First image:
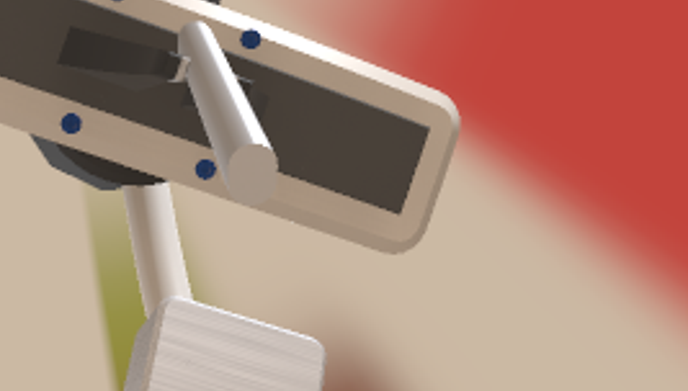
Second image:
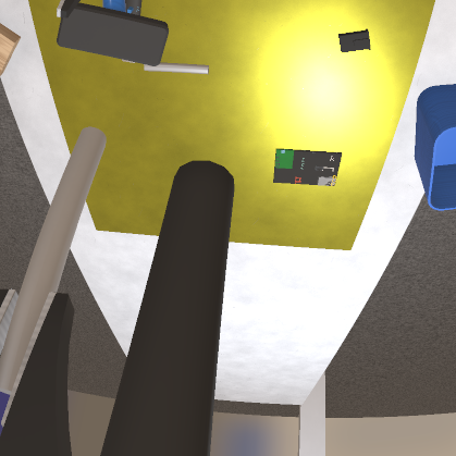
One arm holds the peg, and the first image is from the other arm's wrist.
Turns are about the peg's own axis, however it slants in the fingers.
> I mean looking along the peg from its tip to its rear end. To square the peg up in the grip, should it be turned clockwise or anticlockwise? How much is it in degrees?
Clockwise, 20 degrees
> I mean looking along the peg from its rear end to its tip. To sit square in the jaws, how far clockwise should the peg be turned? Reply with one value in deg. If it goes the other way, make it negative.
-20
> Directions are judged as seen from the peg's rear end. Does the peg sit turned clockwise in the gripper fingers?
Yes
